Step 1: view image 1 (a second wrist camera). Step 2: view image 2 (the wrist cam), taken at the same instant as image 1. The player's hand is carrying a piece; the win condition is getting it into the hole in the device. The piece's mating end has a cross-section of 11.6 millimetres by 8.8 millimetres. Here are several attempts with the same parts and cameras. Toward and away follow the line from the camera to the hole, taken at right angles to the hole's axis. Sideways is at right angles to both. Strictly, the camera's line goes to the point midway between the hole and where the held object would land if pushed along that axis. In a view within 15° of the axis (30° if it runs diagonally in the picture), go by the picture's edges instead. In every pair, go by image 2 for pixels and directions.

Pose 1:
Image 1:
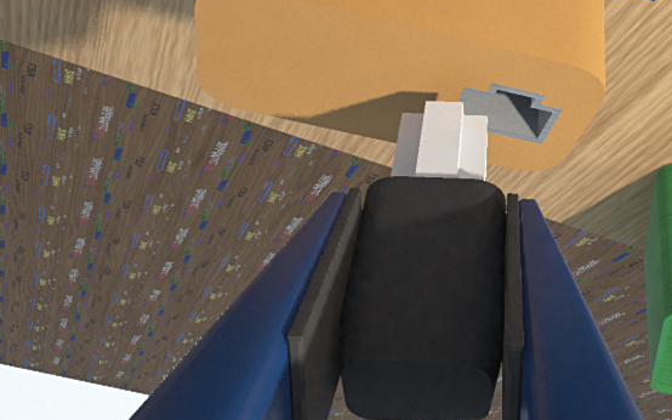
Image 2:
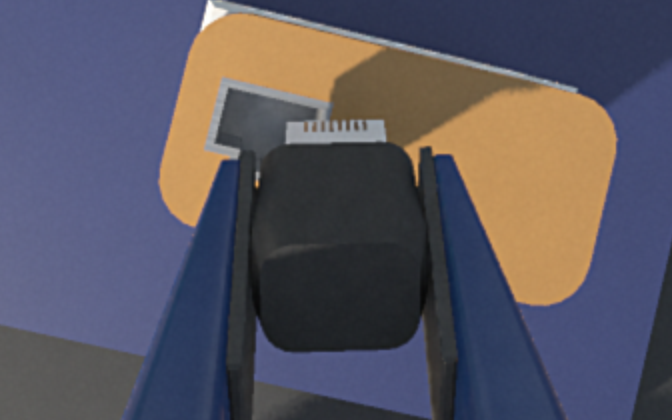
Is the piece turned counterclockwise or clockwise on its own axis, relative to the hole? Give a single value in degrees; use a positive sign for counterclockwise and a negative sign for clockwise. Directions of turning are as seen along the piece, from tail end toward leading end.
+15
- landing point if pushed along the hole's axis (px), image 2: (333, 141)
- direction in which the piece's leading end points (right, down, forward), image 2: [-0.05, -0.22, 0.98]

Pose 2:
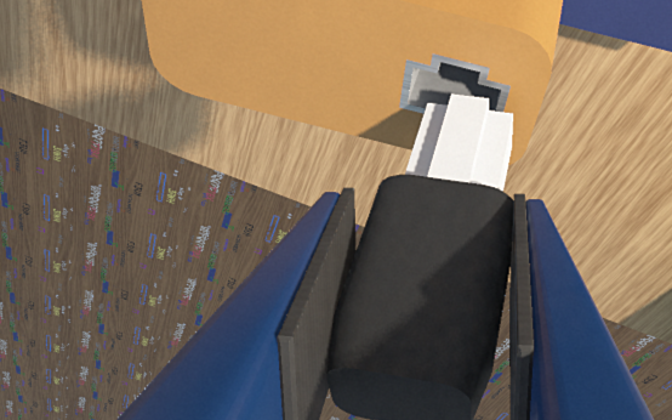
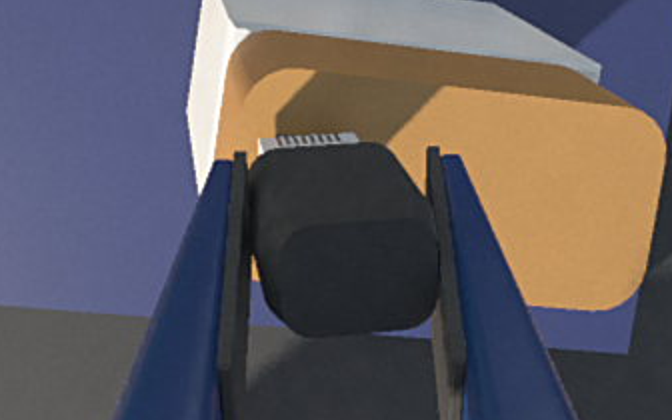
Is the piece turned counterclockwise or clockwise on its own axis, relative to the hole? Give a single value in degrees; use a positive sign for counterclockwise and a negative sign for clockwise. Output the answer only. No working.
+10
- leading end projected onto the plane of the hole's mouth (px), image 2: (304, 157)
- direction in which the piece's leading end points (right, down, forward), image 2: [-0.18, -0.12, 0.98]
